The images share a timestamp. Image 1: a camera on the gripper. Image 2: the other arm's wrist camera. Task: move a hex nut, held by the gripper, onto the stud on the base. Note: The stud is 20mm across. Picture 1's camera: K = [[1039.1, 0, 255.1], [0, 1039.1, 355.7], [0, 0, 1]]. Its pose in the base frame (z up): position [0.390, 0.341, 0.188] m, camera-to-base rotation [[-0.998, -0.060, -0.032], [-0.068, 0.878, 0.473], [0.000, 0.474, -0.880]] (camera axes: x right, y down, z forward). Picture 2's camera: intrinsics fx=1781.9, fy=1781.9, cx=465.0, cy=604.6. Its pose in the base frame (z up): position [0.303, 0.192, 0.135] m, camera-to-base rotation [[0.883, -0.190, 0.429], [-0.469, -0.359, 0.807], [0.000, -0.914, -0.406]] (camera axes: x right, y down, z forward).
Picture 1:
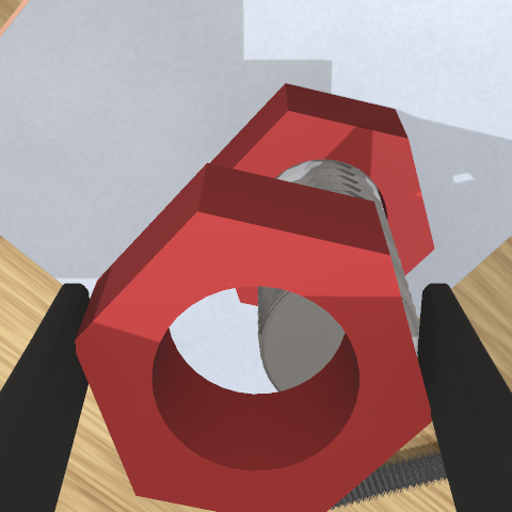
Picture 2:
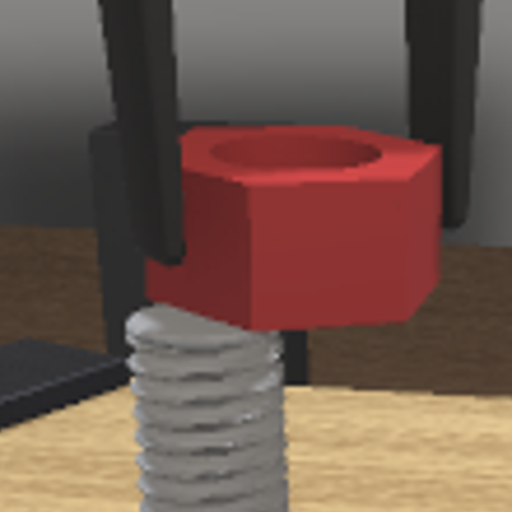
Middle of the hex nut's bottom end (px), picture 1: (257, 314)
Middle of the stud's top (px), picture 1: (340, 349)
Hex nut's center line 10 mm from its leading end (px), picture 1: (256, 352)
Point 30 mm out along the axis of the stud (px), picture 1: (363, 498)
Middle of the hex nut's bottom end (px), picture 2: (297, 291)
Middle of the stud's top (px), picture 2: (203, 317)
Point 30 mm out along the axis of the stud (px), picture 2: (188, 67)
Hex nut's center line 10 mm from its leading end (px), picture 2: (296, 210)
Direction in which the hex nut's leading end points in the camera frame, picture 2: [-0.03, 0.90, 0.43]
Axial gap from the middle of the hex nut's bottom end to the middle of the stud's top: 3.3 mm
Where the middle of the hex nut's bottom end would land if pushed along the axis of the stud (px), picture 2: (298, 317)
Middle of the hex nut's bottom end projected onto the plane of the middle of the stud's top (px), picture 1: (257, 301)
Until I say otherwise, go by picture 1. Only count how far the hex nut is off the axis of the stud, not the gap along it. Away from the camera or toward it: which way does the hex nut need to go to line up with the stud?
away
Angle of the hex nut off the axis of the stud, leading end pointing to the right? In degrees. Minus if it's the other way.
0
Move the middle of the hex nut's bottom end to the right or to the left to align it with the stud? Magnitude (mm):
Right, 9.3 mm
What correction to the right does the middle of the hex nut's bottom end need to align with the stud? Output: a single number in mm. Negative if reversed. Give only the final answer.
9.3
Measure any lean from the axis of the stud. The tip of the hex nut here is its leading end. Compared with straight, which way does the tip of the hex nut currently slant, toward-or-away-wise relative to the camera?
Away from the camera
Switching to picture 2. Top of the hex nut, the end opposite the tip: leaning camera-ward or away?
Camera-ward
